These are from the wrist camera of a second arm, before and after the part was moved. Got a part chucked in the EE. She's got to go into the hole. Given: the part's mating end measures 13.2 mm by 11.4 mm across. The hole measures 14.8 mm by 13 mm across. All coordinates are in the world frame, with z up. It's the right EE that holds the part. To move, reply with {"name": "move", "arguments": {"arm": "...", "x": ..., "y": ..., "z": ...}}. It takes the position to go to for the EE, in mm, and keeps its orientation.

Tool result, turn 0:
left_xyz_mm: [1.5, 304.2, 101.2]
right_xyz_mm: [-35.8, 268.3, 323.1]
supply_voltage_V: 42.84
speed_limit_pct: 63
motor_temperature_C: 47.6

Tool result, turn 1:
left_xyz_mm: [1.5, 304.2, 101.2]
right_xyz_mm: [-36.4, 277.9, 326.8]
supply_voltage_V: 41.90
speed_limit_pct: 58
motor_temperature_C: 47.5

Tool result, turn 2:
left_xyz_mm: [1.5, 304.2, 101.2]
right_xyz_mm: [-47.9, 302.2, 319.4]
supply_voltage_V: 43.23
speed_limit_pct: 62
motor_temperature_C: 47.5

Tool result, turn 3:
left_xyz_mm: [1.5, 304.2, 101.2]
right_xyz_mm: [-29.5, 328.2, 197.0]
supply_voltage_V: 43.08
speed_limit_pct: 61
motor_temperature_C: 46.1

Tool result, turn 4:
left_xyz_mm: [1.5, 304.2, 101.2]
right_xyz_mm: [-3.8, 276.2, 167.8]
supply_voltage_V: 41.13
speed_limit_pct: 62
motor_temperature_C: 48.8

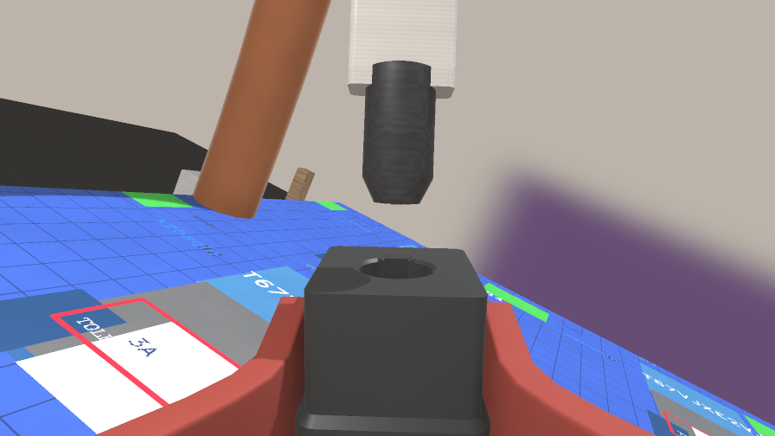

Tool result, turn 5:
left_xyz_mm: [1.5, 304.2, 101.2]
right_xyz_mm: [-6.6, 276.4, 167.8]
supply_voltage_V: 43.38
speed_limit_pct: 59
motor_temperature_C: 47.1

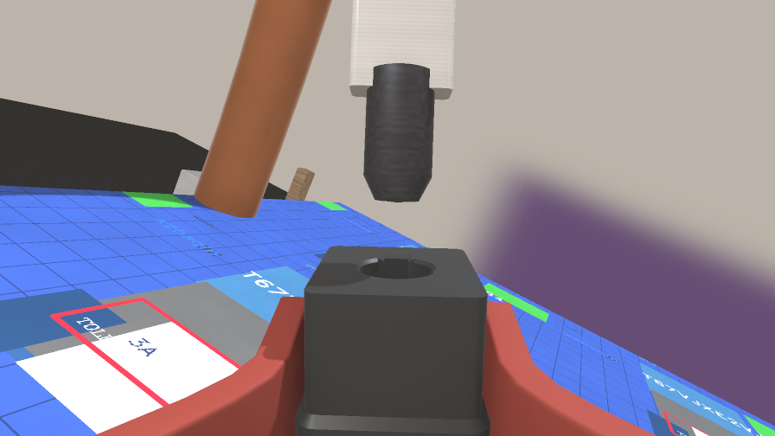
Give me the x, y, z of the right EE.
[-6.6, 276.4, 167.8]
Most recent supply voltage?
43.38 V
